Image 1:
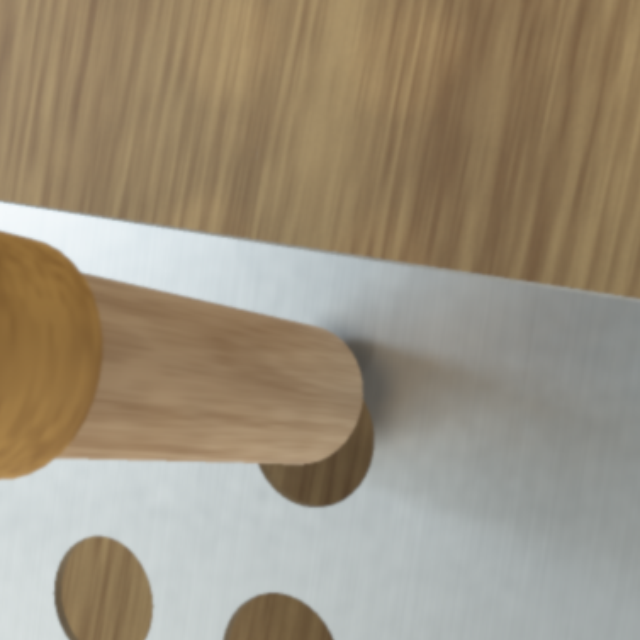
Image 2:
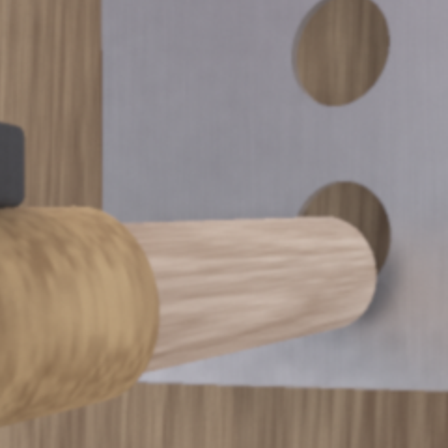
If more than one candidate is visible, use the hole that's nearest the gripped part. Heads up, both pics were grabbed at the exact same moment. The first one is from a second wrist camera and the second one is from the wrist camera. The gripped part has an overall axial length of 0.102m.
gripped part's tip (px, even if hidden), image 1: (305, 394)
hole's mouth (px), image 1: (311, 437)
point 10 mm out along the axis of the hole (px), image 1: (274, 443)
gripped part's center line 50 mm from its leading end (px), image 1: (69, 365)
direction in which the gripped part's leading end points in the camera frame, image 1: [0.48, 0.12, 0.87]
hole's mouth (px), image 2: (340, 237)
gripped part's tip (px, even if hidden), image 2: (330, 272)
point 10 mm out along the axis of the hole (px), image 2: (310, 233)
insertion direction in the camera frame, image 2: [0.49, 0.00, 0.87]
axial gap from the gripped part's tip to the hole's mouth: 3.5 mm
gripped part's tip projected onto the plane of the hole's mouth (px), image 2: (340, 273)
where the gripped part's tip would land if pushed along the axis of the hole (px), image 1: (317, 393)

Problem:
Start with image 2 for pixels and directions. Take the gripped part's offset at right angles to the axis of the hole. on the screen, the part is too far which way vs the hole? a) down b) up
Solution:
a

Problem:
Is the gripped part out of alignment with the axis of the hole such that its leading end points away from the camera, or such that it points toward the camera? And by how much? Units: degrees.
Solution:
away, 1.3°

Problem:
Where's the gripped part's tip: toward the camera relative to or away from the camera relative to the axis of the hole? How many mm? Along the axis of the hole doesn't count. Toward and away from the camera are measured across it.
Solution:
toward, 1.0 mm

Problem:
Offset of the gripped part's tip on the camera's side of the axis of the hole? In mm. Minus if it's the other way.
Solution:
+1.0

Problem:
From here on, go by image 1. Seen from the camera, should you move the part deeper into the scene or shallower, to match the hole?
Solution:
Deeper

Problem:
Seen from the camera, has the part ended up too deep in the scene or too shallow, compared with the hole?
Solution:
Too shallow
